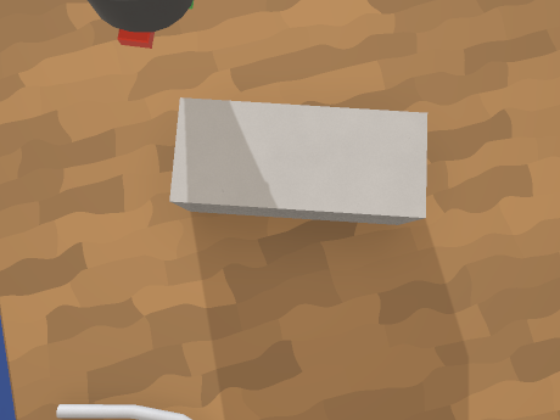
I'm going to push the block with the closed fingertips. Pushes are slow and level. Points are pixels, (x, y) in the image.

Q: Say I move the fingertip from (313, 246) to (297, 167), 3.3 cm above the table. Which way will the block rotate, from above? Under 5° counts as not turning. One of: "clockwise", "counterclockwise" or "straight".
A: straight
